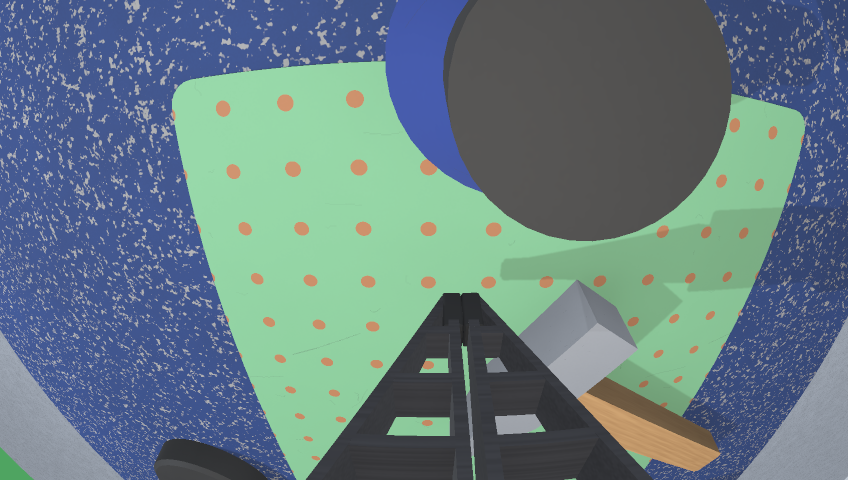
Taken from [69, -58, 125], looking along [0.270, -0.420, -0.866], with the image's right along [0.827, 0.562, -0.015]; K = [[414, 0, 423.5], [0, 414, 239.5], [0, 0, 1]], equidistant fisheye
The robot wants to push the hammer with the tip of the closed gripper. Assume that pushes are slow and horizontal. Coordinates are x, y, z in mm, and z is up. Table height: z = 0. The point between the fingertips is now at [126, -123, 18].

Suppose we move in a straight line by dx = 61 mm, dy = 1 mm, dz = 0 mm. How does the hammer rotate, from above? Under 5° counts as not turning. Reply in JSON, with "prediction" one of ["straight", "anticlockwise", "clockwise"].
{"prediction": "clockwise"}

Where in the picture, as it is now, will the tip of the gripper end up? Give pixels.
[582, 366]

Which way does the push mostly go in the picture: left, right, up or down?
right

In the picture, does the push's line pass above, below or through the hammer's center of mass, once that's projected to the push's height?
Above it

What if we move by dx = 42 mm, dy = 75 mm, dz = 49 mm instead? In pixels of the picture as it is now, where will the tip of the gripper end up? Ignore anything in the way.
[785, 291]
